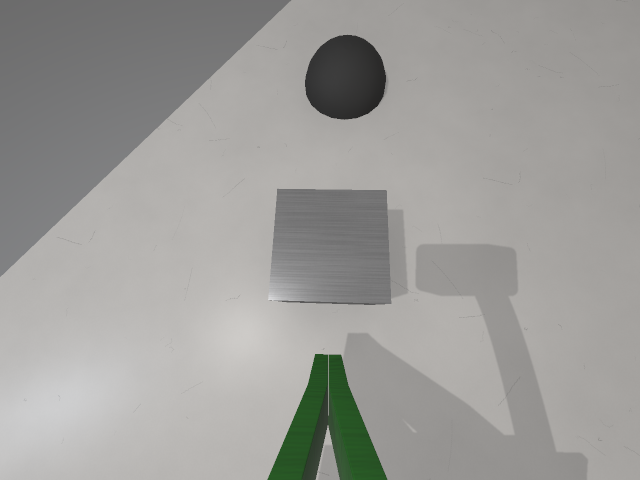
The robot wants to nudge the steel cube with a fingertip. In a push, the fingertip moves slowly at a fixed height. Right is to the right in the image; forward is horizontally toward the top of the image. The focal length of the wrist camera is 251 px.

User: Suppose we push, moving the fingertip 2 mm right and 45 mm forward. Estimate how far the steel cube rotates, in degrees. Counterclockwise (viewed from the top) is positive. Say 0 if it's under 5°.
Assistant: 0

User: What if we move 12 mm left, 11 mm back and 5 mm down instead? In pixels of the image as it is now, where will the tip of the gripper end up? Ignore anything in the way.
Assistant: [304, 395]

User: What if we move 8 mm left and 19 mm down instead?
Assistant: [314, 364]

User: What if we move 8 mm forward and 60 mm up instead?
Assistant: [327, 401]

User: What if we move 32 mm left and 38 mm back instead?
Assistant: [256, 469]

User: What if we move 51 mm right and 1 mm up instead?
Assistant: [437, 375]

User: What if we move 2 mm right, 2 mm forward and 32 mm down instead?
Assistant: [330, 355]
